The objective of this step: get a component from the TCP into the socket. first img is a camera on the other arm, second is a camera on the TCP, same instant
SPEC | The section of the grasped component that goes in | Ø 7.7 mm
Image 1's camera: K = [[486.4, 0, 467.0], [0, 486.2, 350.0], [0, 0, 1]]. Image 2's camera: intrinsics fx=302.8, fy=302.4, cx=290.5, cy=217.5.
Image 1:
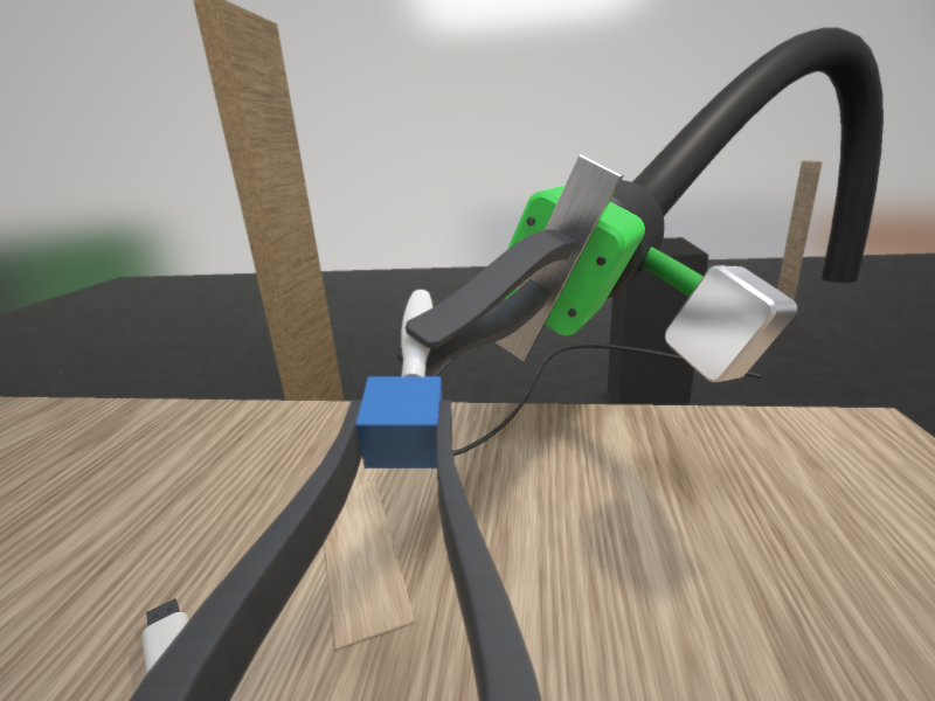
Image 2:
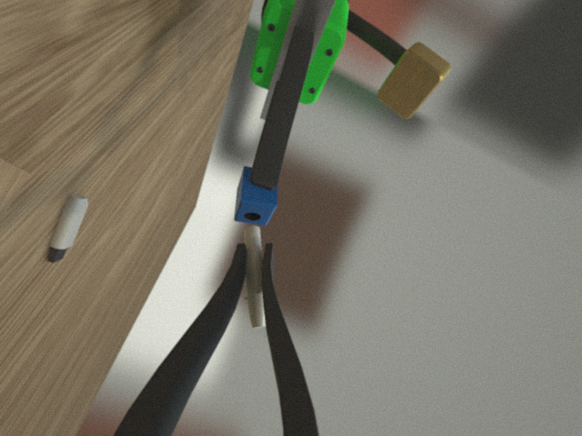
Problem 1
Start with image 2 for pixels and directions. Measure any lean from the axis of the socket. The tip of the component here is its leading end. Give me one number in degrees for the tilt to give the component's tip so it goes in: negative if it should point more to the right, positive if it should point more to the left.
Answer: -7°
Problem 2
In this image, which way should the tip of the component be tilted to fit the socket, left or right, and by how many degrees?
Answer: Right, 7 degrees
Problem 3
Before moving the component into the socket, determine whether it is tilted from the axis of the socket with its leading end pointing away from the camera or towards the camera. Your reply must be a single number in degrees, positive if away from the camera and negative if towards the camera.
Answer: -2
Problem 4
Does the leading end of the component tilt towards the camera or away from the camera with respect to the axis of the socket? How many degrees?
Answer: Towards, 2°
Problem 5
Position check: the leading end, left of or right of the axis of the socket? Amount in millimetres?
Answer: 0 mm
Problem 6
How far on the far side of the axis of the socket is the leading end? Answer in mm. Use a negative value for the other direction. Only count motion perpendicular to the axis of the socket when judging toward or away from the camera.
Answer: -3
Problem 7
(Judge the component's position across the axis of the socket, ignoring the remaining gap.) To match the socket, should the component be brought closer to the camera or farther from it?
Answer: Farther
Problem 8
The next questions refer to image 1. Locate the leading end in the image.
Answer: (412, 381)
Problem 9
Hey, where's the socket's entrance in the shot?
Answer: (399, 398)
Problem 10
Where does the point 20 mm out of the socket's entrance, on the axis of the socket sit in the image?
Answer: (406, 359)
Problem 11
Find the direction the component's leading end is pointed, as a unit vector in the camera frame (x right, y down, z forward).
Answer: [0.01, 0.69, -0.72]
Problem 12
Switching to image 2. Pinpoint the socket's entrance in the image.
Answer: (252, 216)
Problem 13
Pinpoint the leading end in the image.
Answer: (252, 228)
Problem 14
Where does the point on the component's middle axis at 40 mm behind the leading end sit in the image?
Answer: (257, 311)
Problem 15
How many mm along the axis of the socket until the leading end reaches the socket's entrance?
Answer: 9 mm
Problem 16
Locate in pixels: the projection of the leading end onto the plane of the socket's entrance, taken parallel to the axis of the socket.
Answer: (253, 213)
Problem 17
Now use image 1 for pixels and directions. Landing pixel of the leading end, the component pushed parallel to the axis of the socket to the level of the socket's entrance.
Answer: (410, 398)
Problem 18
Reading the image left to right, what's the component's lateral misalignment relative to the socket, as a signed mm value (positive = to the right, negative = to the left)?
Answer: +3 mm
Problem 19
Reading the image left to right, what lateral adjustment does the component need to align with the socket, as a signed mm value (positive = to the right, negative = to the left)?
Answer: -3 mm
